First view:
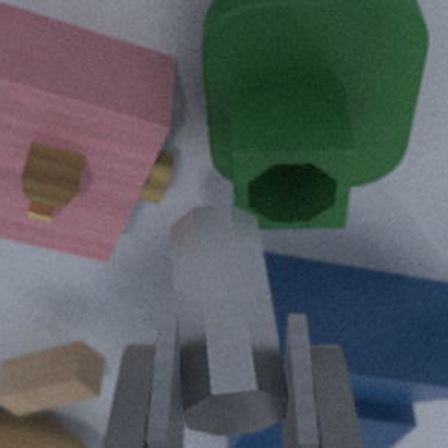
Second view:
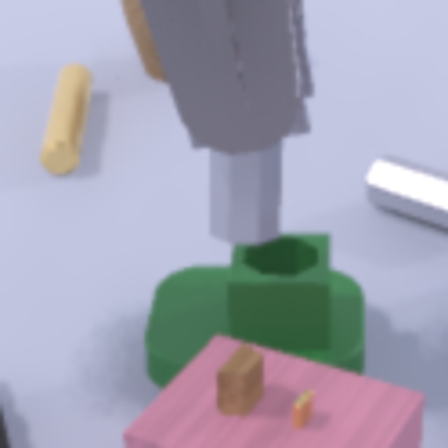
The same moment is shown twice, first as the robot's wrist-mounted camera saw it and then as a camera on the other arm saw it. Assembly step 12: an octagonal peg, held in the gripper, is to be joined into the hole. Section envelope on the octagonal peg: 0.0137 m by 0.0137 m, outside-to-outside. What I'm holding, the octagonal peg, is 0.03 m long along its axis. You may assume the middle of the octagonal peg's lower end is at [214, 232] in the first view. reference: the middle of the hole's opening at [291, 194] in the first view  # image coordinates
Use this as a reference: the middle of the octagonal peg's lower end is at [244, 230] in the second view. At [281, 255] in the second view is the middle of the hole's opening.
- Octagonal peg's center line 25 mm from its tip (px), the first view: [232, 379]
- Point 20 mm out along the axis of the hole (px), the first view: [299, 288]
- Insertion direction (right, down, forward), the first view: [0.03, -0.73, 0.68]
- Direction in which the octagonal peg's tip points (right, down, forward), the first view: [-0.09, -0.75, 0.66]
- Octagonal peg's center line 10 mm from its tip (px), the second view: [245, 182]
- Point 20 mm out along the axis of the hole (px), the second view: [280, 170]
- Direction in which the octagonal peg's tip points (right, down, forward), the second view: [-0.02, 0.93, 0.37]
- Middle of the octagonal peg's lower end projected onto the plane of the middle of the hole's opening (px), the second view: [246, 289]
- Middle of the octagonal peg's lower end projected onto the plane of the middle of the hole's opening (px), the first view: [215, 171]
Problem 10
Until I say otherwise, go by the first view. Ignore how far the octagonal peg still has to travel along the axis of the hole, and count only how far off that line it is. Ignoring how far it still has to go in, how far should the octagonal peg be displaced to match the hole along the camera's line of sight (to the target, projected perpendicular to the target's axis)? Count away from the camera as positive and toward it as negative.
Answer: +6.6 mm
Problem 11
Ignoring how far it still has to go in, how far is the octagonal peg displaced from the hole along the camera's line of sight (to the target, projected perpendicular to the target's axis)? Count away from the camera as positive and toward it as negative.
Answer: -6.6 mm
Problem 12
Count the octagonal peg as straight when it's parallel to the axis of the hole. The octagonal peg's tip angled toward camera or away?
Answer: toward
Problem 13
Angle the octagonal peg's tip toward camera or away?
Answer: away
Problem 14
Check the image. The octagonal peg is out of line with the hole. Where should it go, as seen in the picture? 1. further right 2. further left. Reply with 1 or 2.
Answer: 1
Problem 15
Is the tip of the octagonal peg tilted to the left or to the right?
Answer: The tip is tilted to the left.
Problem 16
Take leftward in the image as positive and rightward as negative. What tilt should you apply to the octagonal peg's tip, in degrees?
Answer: -7°
